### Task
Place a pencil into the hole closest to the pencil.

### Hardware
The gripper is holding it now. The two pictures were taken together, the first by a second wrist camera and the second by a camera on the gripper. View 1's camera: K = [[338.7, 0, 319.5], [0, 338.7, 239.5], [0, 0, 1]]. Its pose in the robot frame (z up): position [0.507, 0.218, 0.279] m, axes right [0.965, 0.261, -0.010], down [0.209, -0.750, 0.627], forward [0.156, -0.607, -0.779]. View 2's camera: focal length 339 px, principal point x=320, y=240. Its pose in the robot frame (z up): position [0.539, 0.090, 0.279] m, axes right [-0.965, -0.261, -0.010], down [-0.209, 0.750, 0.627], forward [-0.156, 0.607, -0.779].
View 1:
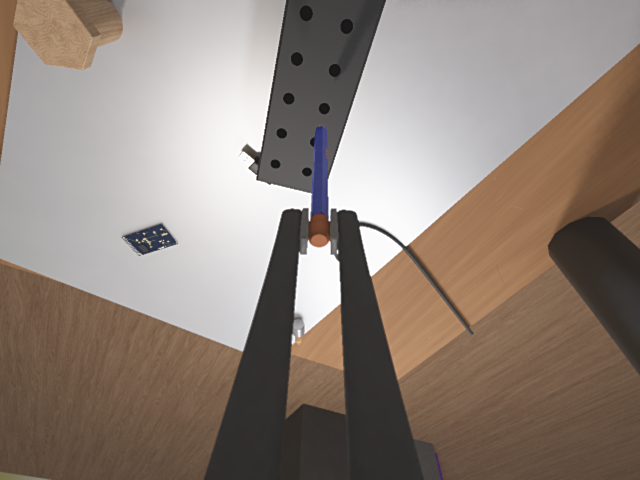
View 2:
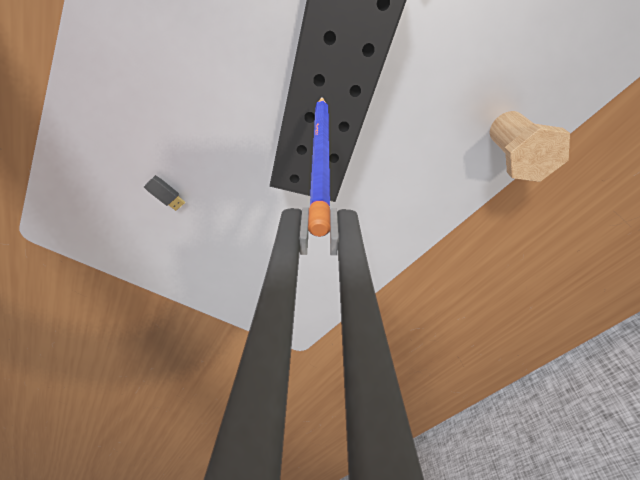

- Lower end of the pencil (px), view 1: x=321, y=123
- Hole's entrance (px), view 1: x=324, y=108
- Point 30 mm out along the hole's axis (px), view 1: x=324, y=124
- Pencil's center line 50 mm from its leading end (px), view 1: x=320, y=156
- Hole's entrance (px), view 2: x=319, y=80
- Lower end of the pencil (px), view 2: x=321, y=97
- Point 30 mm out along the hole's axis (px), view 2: x=318, y=93
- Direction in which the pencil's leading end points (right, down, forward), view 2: [0.01, -0.66, 0.75]
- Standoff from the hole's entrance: 32.5 mm
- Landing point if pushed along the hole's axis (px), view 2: x=322, y=82
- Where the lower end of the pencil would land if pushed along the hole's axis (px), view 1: x=321, y=106
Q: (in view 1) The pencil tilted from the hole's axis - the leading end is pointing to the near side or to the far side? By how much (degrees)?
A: Far side, 3°
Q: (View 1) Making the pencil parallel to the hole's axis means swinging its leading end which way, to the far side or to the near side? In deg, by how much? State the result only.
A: Near side, 3°
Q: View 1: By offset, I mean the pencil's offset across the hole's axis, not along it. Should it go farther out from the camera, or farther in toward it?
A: Farther out from the camera, 1.5 mm.
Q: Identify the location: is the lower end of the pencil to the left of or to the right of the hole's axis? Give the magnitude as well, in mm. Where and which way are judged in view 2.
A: Right, 2.0 mm
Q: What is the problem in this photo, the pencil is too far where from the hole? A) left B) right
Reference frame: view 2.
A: B
